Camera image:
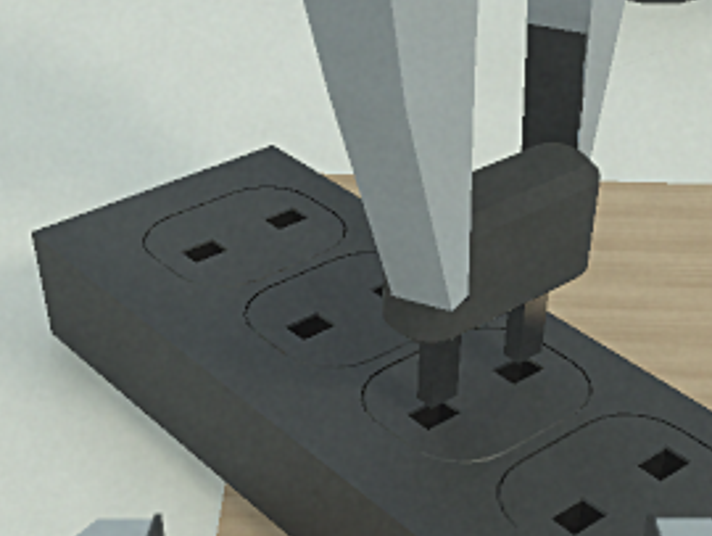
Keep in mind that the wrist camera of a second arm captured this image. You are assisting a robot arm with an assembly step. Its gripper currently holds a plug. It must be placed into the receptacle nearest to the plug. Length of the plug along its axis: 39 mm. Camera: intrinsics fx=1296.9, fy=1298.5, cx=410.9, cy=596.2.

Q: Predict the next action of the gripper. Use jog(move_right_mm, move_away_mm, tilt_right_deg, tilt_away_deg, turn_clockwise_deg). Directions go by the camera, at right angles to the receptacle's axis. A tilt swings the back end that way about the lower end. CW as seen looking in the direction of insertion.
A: jog(-0.5, 0.5, 0, 0, 0)
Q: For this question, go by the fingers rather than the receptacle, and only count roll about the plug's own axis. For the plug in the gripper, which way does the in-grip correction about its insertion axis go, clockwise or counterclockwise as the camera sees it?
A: counterclockwise
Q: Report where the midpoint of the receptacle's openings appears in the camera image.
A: (477, 390)
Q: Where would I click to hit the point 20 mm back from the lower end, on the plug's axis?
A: (488, 282)
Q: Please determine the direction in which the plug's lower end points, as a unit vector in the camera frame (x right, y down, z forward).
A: [-0.03, 0.70, 0.71]
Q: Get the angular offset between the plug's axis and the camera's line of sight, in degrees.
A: 54
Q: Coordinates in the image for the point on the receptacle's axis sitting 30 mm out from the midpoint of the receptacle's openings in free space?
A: (487, 248)
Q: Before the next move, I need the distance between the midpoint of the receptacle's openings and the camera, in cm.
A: 24.9 cm
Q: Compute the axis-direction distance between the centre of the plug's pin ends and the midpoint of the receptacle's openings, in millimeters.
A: 3.6
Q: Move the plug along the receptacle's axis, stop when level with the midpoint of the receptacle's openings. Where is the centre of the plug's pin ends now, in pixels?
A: (479, 392)
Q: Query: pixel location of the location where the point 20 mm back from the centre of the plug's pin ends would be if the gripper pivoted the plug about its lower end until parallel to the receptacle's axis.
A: (487, 282)
